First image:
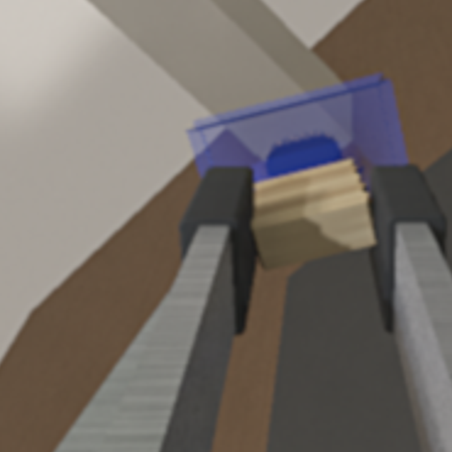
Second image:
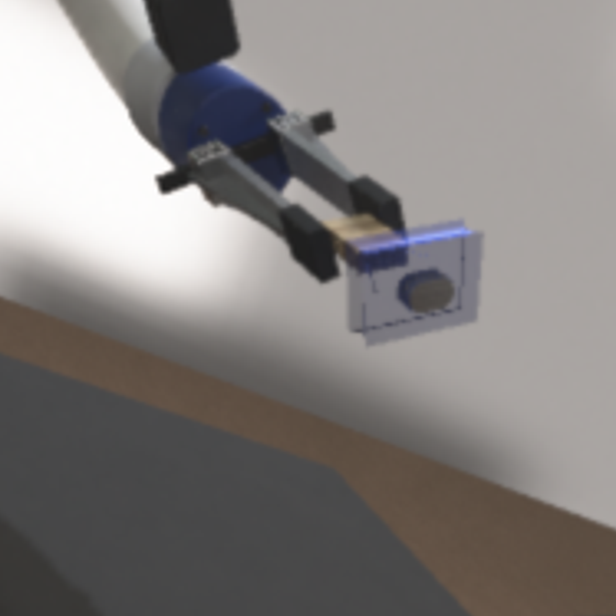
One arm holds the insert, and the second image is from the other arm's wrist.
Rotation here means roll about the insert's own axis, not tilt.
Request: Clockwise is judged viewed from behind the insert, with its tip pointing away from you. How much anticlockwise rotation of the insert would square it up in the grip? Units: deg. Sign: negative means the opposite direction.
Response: -13
